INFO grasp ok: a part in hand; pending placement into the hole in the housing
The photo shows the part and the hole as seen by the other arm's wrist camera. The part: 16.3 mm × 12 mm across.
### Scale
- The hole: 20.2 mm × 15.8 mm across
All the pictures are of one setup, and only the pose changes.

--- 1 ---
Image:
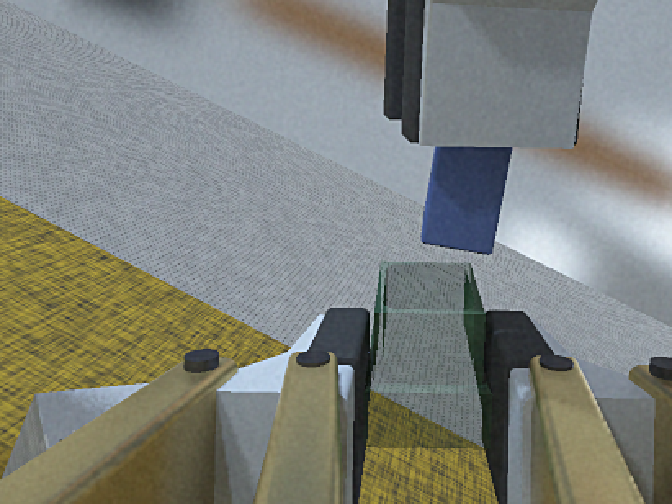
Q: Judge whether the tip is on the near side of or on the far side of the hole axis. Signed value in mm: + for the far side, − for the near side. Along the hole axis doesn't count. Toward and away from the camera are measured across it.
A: -2

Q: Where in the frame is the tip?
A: [454, 234]

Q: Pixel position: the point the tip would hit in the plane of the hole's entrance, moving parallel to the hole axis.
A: [453, 290]

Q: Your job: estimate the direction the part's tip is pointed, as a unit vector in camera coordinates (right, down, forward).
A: [-0.16, 0.97, 0.16]

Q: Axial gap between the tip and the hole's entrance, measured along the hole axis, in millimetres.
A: 10 mm

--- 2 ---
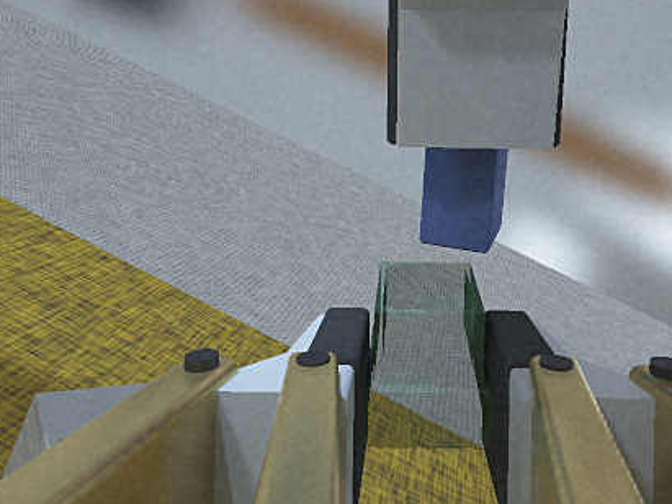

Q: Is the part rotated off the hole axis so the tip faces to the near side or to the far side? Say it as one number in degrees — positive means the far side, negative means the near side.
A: -0.2

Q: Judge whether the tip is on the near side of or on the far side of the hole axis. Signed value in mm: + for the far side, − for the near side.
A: 0

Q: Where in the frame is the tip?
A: [462, 234]

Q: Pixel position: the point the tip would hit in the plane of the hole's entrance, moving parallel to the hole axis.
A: [460, 287]

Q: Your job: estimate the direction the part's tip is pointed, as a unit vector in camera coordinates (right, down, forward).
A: [-0.06, 0.98, 0.16]

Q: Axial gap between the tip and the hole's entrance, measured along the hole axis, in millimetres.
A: 10 mm

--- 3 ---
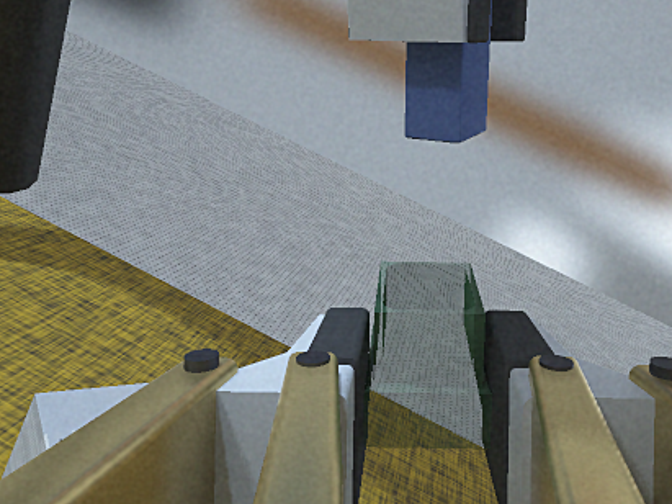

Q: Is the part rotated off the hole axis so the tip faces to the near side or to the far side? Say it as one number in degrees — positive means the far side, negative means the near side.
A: 2.1

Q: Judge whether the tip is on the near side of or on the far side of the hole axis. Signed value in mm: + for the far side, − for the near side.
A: 17

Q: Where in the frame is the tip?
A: [446, 134]

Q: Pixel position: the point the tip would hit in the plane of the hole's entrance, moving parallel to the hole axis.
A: [443, 253]

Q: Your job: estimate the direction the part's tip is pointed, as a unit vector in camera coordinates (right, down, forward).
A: [-0.02, 0.98, 0.20]

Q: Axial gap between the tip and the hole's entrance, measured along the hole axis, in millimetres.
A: 26 mm

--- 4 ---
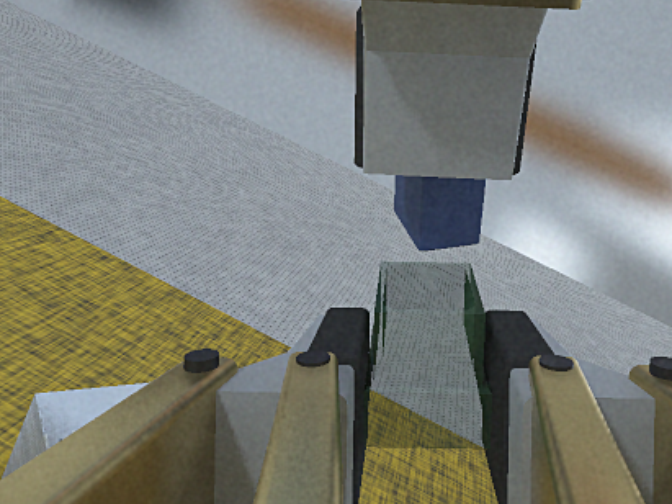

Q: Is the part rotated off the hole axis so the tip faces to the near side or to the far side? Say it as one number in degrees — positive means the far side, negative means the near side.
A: 11.5

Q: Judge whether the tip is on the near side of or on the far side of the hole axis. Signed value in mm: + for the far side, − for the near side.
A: 6

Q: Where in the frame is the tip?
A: [434, 227]

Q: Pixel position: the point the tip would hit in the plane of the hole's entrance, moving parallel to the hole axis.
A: [433, 272]

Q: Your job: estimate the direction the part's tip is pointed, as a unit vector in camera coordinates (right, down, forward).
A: [-0.05, 0.93, 0.36]

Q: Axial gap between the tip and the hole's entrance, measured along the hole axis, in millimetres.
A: 9 mm

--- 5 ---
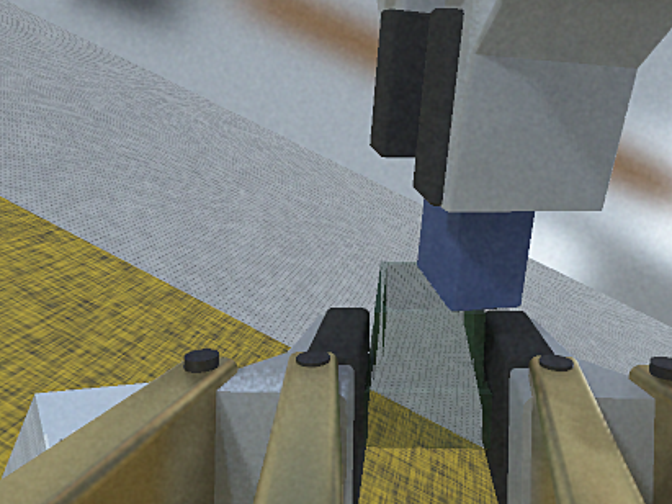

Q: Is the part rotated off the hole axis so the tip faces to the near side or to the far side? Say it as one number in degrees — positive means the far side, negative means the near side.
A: 2.0

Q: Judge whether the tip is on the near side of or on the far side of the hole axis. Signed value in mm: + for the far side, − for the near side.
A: -11

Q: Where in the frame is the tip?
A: [465, 285]

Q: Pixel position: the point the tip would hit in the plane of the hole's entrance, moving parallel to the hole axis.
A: [464, 314]

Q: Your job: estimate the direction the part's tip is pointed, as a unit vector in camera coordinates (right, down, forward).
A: [-0.10, 0.97, 0.20]

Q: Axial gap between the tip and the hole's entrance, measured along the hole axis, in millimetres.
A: 5 mm

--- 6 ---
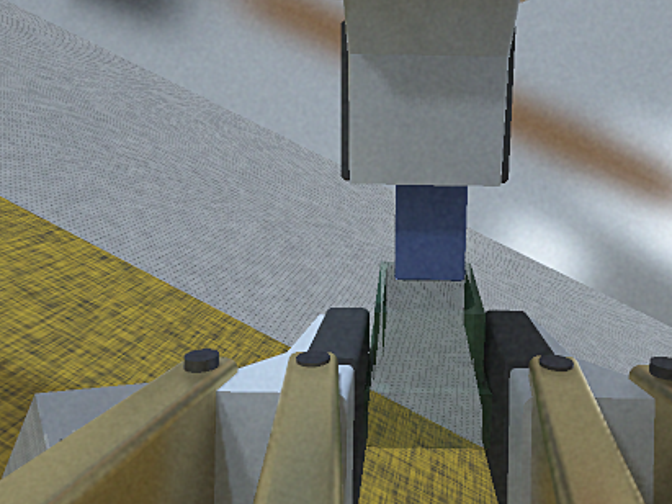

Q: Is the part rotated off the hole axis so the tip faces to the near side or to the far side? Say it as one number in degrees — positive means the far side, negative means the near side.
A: 0.0

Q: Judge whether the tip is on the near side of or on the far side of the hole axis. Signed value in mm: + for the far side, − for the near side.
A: 0

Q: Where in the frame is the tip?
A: [428, 263]

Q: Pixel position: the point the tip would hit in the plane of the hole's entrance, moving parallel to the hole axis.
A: [427, 284]

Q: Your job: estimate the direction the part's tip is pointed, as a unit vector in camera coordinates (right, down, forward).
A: [-0.02, 0.99, 0.16]

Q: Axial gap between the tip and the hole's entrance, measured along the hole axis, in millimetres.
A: 4 mm
